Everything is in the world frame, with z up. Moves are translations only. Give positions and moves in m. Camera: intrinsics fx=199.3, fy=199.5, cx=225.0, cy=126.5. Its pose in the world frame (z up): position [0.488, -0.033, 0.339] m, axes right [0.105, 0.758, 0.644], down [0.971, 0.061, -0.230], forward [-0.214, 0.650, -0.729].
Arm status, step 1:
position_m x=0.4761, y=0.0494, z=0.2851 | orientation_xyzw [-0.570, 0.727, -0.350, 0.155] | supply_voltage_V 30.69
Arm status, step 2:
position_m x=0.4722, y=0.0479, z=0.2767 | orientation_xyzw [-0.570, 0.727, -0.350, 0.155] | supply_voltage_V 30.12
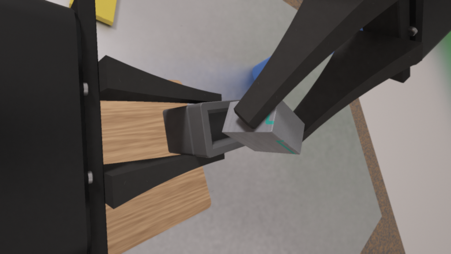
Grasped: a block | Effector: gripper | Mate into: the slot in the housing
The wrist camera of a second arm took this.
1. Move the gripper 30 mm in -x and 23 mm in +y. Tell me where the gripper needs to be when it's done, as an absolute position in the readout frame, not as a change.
x=0.4422, y=0.0709, z=0.2767
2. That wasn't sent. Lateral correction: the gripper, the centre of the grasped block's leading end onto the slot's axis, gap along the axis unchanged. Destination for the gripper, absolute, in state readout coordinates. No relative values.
x=0.4700, y=0.0501, z=0.2770
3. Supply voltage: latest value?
30.12 V
